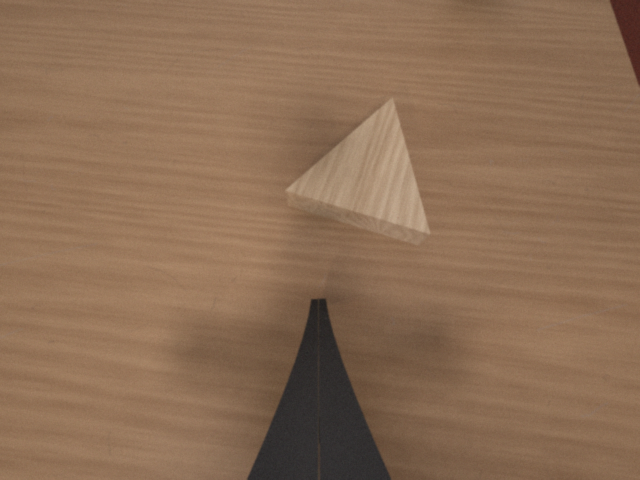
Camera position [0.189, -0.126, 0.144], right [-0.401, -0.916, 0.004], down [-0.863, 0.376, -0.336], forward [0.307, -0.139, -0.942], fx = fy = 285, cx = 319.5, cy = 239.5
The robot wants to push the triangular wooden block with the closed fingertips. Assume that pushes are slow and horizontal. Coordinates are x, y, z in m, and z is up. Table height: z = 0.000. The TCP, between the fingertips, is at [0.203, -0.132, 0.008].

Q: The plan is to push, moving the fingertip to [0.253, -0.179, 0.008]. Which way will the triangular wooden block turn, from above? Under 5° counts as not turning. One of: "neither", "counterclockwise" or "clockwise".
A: neither

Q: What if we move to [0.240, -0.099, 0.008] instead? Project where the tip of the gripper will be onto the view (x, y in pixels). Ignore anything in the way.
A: [228, 264]
